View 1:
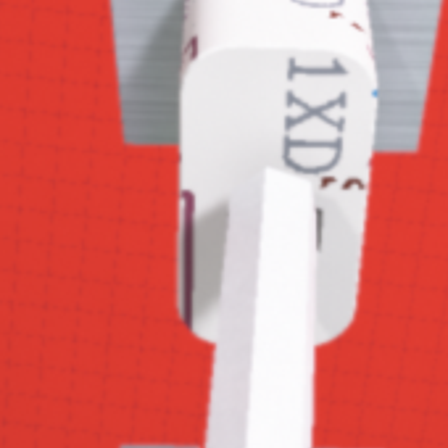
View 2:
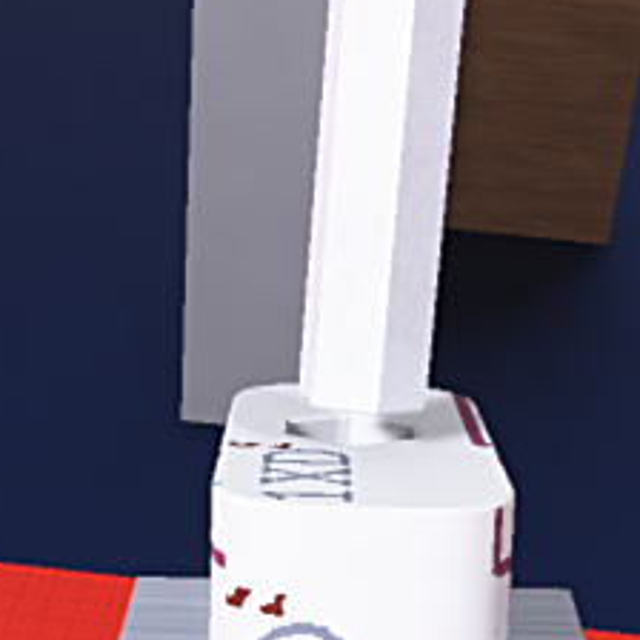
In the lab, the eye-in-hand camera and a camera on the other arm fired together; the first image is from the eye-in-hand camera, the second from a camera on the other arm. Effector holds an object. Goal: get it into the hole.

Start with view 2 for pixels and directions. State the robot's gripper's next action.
Swing the object's rear end 3 degrees left, pivoting on its tip. Twist it 12 degrees clockwise, as seen from its rear end. Move the object 6 mm farther from the camera. Then push it straight in.
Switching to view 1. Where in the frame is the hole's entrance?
(274, 230)
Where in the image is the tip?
(274, 202)
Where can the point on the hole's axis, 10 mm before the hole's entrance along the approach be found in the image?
(275, 297)
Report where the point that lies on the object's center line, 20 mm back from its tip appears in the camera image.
(265, 345)
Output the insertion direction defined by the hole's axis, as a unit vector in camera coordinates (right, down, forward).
[0.00, -0.64, 0.77]
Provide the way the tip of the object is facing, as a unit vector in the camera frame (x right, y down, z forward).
[0.05, -0.63, 0.77]
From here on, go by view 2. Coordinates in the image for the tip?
(360, 404)
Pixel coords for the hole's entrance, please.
(352, 427)
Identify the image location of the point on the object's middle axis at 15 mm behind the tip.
(381, 172)
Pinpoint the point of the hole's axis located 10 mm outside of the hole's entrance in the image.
(357, 283)
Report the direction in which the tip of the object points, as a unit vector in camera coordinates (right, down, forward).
[-0.08, 0.97, 0.22]
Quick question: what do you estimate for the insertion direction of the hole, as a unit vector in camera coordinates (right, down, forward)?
[-0.03, 0.98, 0.22]
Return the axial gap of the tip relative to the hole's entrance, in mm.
3
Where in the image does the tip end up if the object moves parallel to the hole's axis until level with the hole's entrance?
(359, 446)
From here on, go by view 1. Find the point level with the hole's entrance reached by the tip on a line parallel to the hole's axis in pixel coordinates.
(273, 184)
